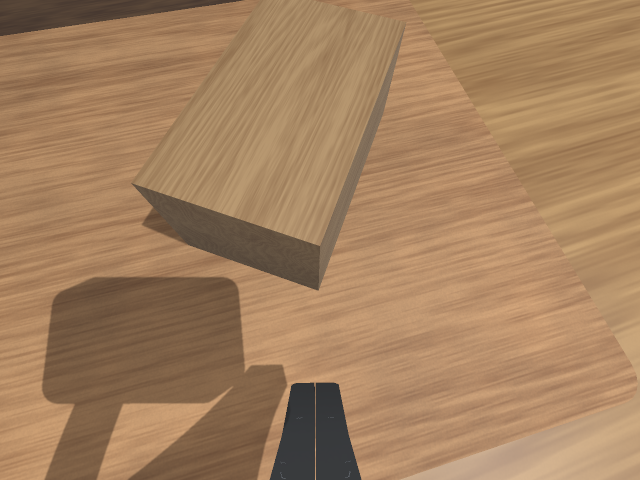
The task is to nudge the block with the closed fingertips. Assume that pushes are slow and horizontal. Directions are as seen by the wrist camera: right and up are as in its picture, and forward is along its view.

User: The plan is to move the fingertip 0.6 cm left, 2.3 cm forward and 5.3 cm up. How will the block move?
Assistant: It slides along with almost no turn.

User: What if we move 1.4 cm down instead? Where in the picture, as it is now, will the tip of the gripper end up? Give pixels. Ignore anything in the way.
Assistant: [315, 443]

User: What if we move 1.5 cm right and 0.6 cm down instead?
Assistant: [369, 414]

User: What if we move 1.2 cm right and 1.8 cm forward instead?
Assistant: [353, 366]

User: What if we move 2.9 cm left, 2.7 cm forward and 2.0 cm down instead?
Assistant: [233, 412]

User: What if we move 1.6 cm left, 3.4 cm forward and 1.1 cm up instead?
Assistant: [273, 320]

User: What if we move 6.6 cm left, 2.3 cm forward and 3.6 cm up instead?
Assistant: [123, 256]
